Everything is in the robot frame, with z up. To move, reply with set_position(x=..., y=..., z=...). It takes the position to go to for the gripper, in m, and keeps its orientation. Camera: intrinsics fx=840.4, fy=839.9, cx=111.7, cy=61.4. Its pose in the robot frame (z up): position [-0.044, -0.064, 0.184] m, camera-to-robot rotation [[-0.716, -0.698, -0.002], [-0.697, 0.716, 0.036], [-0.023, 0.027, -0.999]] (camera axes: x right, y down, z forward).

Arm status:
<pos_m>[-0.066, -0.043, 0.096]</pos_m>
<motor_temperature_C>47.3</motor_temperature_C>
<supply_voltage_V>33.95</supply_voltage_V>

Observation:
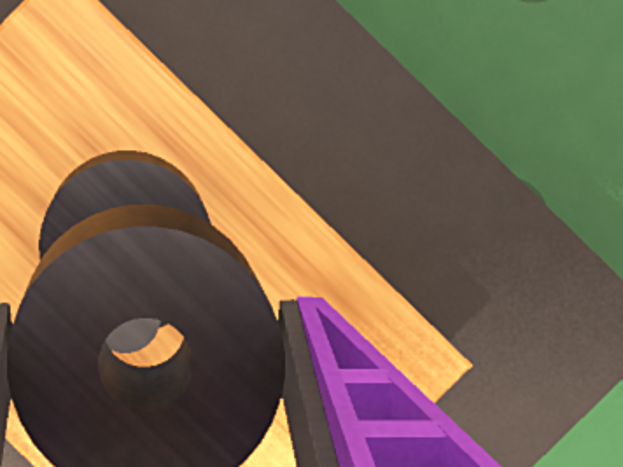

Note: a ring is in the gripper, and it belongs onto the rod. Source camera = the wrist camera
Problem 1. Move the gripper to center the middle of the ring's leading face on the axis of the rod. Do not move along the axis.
set_position(x=-0.065, y=-0.041, z=0.096)
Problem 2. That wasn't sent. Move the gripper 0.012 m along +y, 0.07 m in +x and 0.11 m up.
set_position(x=0.004, y=-0.031, z=0.206)
